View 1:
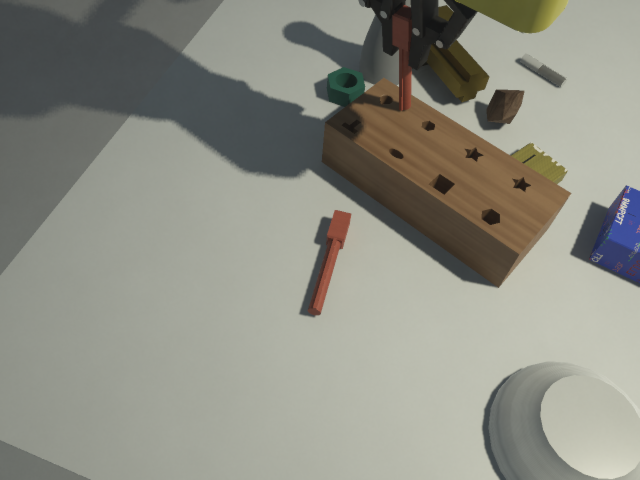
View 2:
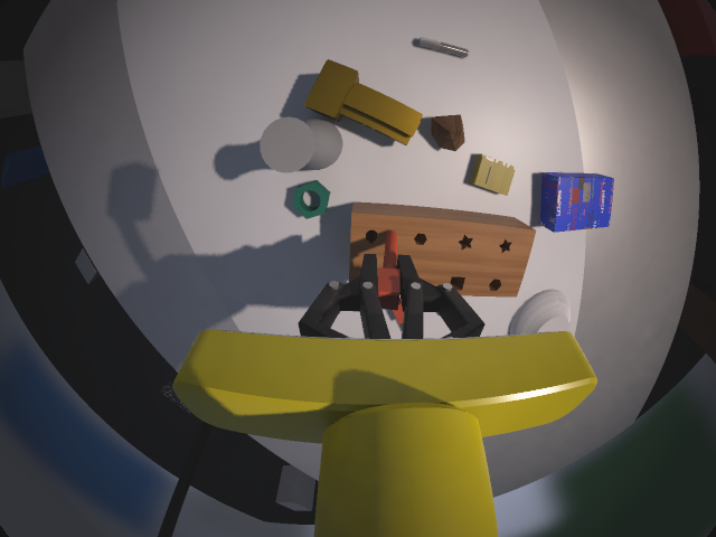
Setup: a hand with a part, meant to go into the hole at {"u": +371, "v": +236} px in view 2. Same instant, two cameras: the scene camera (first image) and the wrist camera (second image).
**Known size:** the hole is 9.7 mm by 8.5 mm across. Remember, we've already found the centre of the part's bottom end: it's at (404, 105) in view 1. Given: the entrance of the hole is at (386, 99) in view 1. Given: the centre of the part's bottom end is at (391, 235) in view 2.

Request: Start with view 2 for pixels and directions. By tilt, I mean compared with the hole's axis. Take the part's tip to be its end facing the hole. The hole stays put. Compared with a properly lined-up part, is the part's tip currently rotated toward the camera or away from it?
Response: The tip is rotated 6° toward the camera.
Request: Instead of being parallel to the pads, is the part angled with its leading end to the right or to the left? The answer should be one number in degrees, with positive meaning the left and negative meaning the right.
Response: -6
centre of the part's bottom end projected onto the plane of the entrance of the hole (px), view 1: (404, 107)
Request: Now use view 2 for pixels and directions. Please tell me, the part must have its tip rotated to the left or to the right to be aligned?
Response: To the left.
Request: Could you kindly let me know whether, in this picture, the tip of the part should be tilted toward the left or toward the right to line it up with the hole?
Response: The tip should be tilted toward the left.
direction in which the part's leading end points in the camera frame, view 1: [0.11, 0.54, 0.84]
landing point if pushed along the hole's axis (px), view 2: (391, 234)
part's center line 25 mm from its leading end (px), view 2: (390, 253)
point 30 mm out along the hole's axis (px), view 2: (372, 252)
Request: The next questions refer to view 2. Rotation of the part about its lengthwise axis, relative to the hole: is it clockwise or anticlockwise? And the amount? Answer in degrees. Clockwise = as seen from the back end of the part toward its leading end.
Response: 2° anticlockwise
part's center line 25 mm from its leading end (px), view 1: (405, 75)
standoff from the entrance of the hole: 2.0 mm
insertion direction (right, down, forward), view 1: [-0.05, 0.56, 0.83]
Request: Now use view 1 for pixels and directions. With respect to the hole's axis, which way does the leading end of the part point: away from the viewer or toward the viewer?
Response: away
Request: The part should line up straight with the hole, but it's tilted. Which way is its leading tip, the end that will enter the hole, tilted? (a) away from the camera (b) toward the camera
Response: a
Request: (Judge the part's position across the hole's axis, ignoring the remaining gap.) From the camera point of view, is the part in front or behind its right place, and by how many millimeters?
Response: In front, 4.8 mm
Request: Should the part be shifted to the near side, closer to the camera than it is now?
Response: No
